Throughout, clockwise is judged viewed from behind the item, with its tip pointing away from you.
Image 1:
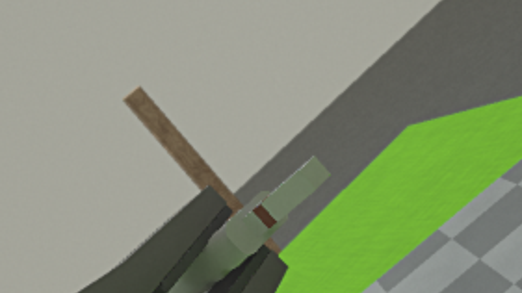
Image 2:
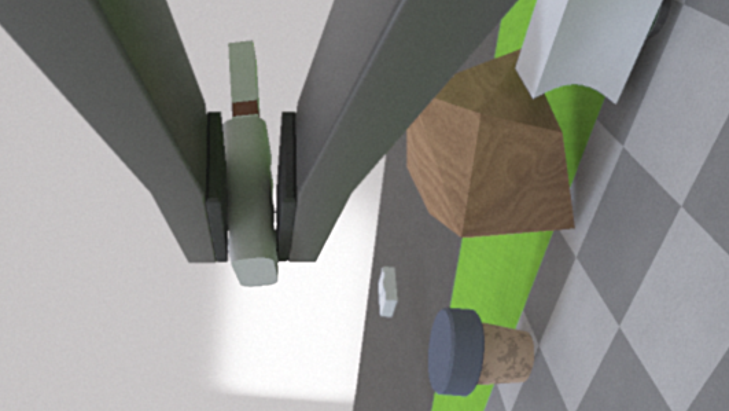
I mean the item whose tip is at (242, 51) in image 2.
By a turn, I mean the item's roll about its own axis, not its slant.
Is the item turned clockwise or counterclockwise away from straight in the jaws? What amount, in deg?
6 degrees counterclockwise
